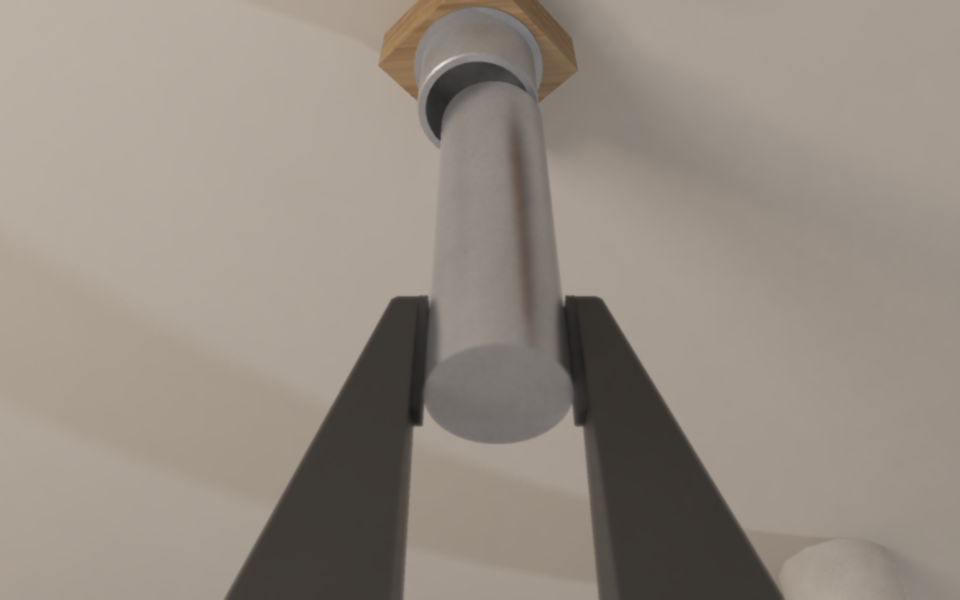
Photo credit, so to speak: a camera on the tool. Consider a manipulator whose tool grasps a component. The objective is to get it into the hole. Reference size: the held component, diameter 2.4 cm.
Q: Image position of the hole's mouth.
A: (478, 110)
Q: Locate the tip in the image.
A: (492, 127)
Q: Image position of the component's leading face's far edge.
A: (492, 170)
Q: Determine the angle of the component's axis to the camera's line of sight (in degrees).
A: 30°
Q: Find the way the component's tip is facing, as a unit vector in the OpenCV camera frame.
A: [0.00, -0.67, 0.75]
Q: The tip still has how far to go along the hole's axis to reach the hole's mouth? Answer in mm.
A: 3.7 mm
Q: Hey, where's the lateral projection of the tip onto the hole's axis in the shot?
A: (478, 118)
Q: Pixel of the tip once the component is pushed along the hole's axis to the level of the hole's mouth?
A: (492, 120)
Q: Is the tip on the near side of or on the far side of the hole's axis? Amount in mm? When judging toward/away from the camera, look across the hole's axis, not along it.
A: far side, 2.5 mm
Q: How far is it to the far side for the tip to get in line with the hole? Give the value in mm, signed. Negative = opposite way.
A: -2.5
